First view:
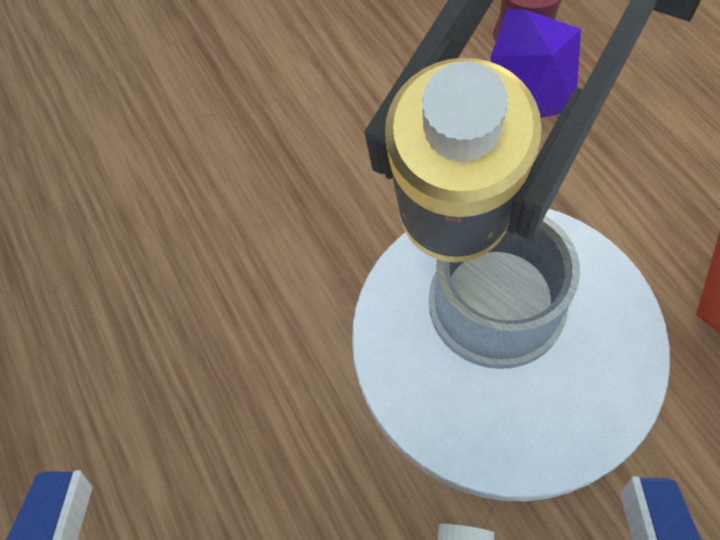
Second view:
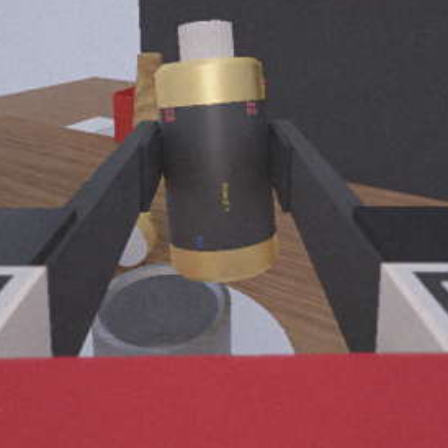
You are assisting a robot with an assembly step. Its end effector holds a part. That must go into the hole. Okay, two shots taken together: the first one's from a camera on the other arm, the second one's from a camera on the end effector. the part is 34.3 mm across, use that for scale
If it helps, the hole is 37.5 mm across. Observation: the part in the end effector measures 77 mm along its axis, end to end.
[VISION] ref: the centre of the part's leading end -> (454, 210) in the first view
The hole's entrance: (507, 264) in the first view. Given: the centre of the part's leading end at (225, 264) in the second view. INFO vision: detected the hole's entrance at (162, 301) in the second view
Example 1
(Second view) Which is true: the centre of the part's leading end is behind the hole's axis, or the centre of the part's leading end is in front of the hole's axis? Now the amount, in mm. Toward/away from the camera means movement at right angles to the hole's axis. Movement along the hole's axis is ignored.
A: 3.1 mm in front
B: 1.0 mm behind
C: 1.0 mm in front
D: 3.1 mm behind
A

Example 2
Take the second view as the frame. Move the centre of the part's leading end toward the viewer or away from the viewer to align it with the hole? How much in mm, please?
3.1 mm away

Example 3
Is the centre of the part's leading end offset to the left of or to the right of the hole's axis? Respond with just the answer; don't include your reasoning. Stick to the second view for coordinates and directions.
right

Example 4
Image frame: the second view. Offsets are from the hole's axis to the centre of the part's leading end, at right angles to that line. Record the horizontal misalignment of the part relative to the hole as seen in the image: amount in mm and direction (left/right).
20.8 mm right

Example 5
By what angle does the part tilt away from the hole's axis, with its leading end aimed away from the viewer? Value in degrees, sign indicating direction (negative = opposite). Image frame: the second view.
-14

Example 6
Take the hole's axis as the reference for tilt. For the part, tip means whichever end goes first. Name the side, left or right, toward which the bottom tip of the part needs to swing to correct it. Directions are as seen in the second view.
left

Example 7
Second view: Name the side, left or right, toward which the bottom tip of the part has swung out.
right
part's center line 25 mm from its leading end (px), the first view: (457, 184)
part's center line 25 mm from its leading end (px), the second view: (218, 187)
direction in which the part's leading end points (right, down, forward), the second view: [0.09, 1.00, 0.01]
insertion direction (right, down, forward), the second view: [-0.01, 0.97, 0.24]
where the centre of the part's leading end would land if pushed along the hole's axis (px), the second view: (225, 304)
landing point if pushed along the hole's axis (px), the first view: (452, 233)
